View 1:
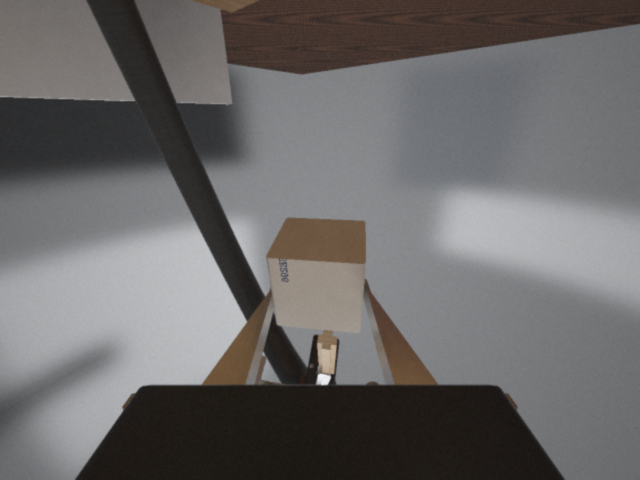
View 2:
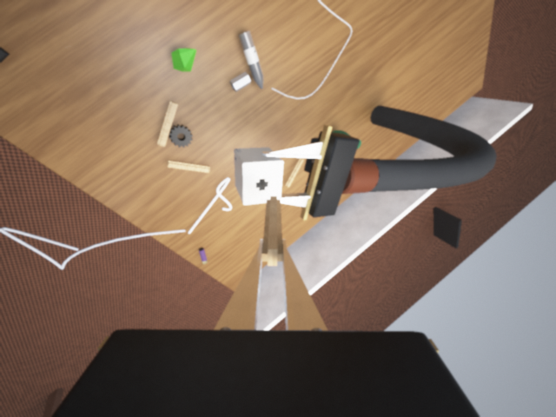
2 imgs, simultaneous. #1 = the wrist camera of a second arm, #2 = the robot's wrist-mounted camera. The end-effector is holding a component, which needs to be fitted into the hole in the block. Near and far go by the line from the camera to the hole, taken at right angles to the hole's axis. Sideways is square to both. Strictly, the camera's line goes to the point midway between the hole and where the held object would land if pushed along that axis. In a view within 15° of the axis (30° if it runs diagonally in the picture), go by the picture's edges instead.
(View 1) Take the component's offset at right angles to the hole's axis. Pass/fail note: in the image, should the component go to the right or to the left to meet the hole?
To the left

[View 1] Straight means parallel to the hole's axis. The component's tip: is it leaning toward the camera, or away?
toward
